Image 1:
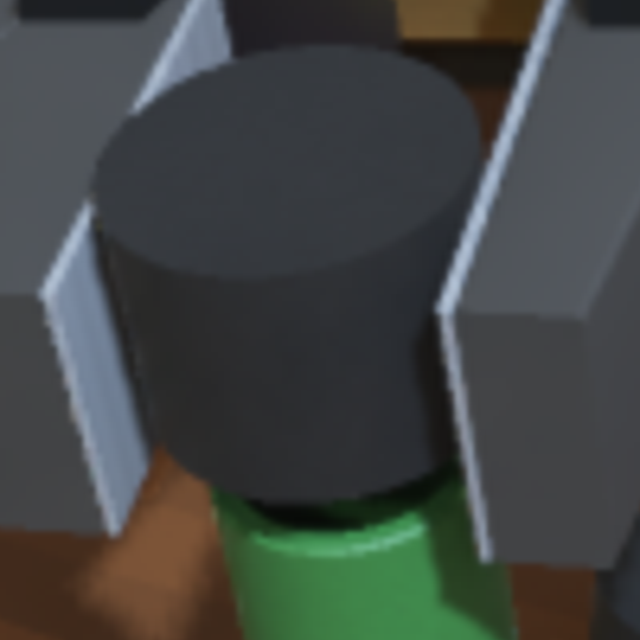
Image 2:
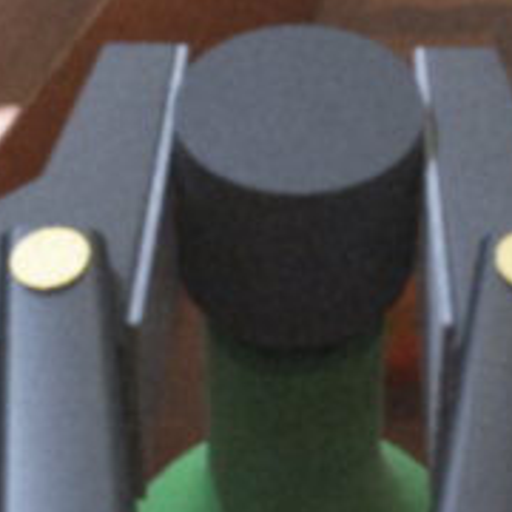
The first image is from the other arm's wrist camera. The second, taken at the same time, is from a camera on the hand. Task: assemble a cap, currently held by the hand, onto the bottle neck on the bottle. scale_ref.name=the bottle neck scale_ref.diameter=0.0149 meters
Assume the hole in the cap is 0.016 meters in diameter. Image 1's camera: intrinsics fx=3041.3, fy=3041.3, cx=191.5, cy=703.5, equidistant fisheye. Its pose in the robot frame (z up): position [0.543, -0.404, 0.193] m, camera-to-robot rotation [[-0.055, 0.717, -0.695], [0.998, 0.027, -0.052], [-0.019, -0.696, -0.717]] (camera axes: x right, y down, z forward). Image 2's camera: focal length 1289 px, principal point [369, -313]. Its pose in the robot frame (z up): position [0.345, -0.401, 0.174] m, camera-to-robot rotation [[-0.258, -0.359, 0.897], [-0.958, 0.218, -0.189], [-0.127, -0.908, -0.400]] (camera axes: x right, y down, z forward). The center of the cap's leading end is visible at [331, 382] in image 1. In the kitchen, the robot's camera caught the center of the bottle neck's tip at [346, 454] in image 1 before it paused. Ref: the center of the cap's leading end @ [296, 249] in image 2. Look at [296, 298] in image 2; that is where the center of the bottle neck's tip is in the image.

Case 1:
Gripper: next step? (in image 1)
It's lined up and straight, so slide it straight on.
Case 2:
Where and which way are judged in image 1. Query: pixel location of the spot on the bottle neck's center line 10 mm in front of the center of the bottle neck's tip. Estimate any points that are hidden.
[316, 306]
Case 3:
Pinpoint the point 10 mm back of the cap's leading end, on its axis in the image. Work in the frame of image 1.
[299, 228]
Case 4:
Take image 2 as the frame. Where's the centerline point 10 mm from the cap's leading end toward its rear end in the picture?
[298, 148]
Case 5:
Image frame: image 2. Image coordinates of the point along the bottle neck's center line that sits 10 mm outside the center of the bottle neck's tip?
[297, 201]
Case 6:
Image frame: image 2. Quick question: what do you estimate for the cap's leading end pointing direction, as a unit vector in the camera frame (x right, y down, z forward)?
[-0.03, 0.93, 0.36]
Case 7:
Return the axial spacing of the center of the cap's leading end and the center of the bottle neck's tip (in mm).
5.0
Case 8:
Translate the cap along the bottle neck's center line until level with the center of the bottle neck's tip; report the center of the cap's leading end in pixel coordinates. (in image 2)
[296, 297]
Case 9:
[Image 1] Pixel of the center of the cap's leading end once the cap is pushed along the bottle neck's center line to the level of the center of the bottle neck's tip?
[346, 455]
